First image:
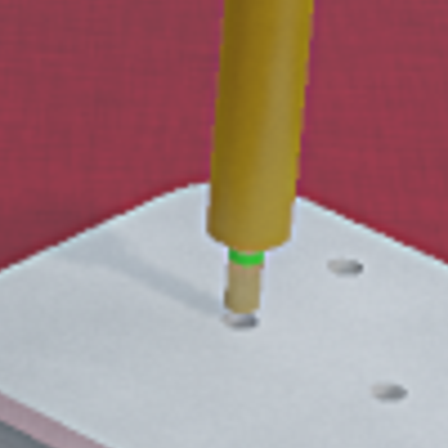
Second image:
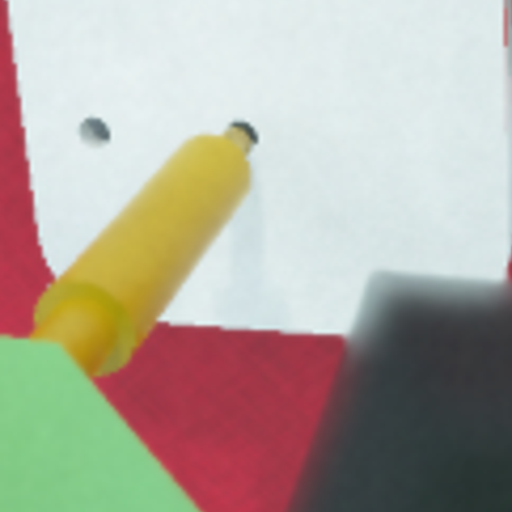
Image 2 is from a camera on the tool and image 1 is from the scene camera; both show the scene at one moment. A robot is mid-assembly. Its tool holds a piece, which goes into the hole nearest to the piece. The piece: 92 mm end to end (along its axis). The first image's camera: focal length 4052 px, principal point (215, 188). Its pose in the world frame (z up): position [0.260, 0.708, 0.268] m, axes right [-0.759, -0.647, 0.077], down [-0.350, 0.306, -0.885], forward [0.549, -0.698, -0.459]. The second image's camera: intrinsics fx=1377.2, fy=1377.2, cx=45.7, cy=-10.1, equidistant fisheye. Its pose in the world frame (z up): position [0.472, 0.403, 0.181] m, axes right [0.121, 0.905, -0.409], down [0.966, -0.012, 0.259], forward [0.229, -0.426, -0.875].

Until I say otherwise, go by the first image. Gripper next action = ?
It's lined up and straight, so slide it straight in.
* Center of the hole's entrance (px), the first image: (240, 320)
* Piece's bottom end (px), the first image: (241, 305)
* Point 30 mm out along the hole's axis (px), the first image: (259, 111)
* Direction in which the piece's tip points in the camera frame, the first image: [-0.07, 0.89, 0.46]
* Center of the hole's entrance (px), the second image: (240, 137)
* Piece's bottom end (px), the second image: (235, 143)
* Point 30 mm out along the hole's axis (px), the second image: (166, 228)
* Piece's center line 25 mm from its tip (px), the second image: (174, 219)
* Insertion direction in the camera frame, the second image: [0.41, -0.26, 0.88]
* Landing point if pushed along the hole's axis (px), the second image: (240, 137)
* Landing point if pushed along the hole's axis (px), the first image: (240, 320)
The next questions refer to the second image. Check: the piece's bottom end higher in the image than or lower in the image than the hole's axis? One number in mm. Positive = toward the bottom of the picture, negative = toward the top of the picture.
0.0
